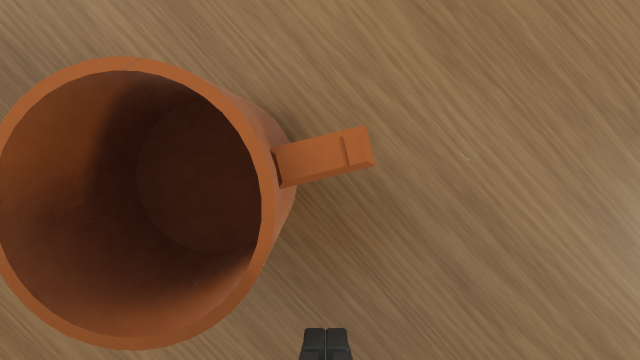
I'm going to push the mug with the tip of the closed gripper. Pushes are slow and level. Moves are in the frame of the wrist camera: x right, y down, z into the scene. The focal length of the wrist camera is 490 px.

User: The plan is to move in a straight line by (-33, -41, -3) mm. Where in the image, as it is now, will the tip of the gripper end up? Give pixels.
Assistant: (221, 234)

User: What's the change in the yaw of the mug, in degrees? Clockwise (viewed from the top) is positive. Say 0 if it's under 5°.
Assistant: 0

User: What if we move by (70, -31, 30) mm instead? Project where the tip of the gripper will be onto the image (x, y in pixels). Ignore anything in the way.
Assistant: (506, 249)

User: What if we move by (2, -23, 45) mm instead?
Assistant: (330, 263)
